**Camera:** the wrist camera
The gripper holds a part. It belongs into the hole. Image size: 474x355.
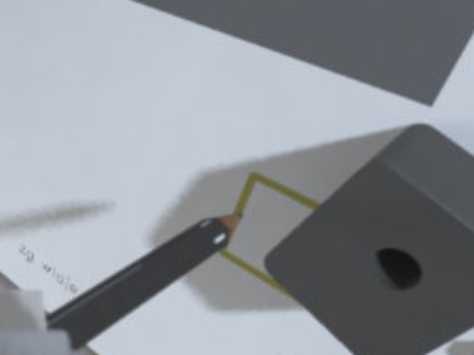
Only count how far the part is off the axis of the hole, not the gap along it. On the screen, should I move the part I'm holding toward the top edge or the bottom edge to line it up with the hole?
bottom
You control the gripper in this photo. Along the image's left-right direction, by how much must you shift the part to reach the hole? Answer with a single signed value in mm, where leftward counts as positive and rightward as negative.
-41.1 mm
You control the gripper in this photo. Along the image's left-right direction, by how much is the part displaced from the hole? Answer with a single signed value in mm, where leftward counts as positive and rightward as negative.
+41.1 mm
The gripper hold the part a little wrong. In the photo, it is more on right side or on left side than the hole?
Left side
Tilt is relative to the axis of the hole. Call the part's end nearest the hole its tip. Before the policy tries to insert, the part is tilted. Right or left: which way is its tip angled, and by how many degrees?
Right, 2.7 degrees
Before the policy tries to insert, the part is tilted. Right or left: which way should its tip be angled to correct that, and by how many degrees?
Left, 2.7 degrees
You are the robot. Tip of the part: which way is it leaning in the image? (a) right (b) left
a
